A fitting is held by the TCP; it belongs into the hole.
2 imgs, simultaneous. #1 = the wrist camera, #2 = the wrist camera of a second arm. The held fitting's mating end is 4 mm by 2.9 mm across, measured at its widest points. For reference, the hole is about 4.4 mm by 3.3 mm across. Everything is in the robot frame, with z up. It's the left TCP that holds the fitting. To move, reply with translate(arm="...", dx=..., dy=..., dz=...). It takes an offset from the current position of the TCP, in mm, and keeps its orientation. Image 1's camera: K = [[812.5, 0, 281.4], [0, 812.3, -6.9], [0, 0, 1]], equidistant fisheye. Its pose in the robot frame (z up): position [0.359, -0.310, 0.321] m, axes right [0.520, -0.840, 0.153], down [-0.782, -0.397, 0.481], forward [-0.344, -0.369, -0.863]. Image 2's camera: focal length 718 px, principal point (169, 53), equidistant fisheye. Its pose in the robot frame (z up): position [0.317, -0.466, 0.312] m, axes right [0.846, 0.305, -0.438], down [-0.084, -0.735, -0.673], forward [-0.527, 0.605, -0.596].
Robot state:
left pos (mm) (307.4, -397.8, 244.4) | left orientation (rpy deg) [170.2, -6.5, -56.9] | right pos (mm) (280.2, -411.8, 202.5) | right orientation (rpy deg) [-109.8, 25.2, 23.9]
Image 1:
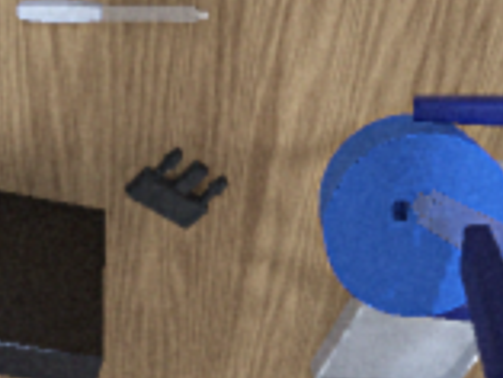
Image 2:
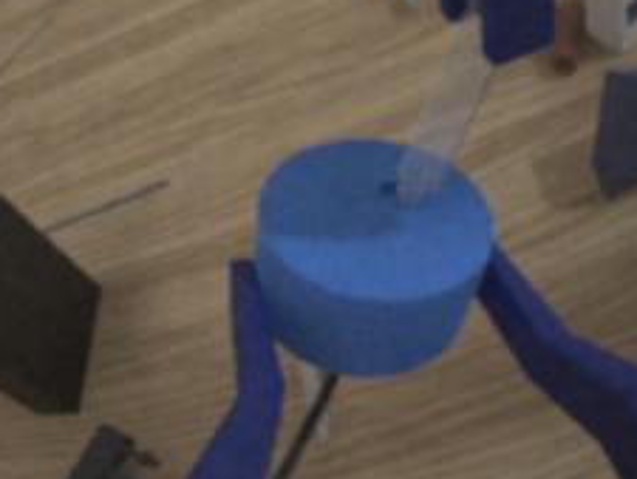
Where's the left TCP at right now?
(307.4, -397.8, 244.4)

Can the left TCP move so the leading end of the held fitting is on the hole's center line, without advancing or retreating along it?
translate(arm="left", dx=-3.1, dy=2.6, dz=0.1)
